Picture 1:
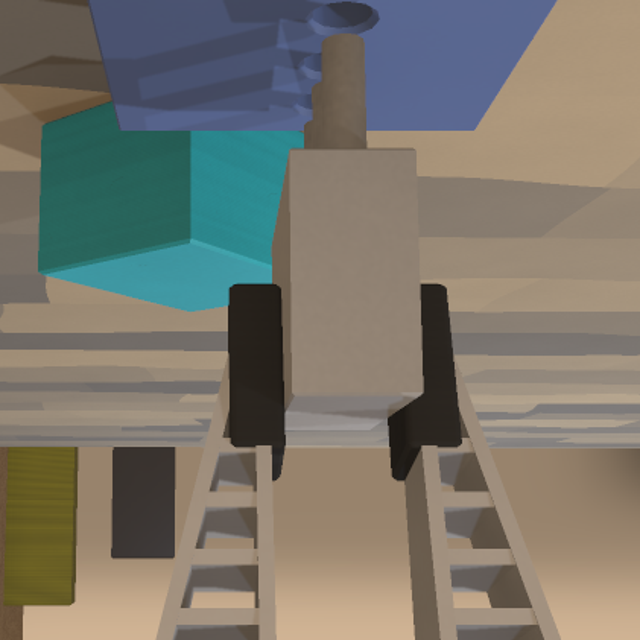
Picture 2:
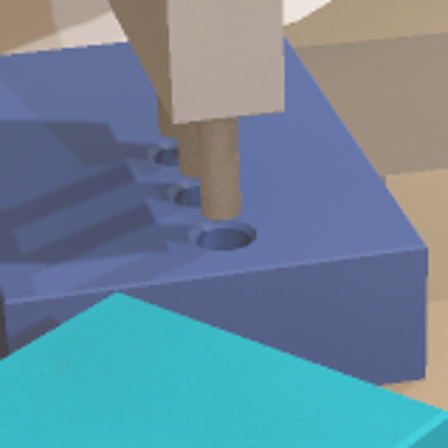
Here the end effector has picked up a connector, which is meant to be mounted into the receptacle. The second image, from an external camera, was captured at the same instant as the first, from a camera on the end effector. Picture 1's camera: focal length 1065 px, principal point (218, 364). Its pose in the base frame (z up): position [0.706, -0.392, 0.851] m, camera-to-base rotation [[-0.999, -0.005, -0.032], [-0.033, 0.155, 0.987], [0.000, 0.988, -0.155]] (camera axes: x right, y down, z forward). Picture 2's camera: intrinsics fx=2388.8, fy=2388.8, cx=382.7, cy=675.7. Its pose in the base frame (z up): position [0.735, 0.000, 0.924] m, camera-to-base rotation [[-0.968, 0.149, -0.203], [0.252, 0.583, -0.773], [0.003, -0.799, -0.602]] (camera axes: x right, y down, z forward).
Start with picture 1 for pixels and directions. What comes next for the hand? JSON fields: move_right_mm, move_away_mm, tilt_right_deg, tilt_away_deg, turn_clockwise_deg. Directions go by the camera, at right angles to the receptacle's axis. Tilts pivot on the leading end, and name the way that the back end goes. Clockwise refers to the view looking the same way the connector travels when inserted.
{"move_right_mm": 0.0, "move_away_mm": 0.3, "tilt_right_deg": 0, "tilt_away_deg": 0, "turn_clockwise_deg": 0}
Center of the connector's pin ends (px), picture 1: (331, 87)
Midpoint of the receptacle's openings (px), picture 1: (330, 66)
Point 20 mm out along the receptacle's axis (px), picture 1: (333, 224)
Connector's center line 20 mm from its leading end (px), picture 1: (334, 247)
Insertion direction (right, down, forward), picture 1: [0.00, -0.99, 0.16]
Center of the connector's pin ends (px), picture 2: (198, 169)
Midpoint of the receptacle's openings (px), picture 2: (200, 192)
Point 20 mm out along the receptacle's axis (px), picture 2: (193, 37)
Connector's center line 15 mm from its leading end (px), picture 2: (193, 53)
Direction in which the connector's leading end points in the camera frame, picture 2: [0.00, 0.80, 0.60]
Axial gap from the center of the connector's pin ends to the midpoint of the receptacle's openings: 2.9 mm
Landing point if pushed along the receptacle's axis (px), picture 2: (199, 191)
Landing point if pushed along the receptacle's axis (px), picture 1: (331, 65)
